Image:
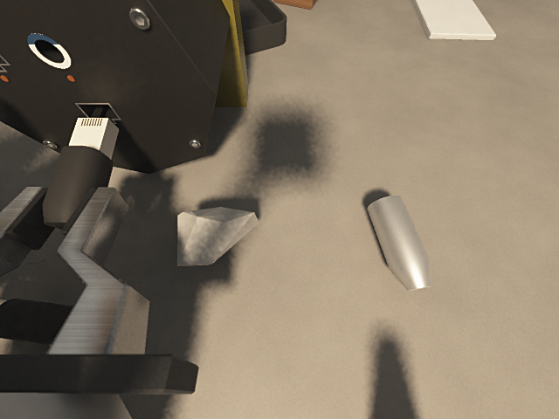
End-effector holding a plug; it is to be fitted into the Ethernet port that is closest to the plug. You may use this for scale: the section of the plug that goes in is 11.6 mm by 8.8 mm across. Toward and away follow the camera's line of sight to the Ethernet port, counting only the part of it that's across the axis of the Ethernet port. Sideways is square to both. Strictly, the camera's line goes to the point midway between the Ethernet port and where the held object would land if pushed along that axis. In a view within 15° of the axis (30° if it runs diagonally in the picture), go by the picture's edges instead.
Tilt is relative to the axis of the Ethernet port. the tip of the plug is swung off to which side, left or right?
left

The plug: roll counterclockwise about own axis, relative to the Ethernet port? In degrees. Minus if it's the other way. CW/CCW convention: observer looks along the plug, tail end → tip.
-1

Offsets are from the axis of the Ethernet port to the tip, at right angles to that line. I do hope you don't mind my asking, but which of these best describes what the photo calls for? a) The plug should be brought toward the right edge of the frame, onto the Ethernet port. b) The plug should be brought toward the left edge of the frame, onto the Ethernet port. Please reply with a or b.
b

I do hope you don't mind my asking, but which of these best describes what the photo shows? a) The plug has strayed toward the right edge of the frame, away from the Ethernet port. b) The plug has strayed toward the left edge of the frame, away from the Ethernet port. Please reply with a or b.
a

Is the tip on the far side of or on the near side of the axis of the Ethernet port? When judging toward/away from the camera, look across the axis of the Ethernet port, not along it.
Far side

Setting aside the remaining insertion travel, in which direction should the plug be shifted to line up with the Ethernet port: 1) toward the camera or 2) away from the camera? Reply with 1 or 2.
1

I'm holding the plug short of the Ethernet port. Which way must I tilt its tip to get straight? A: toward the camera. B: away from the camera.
B

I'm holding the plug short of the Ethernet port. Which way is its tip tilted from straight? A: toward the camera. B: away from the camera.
A

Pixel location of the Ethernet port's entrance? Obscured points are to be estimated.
(98, 111)

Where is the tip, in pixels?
(99, 123)

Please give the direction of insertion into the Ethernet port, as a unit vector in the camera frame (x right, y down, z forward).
[0.00, -0.89, 0.45]

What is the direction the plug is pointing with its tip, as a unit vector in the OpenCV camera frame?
[0.00, -0.94, 0.33]

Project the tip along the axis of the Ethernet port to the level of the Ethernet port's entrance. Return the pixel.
(102, 115)

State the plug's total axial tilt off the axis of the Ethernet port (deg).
8 deg
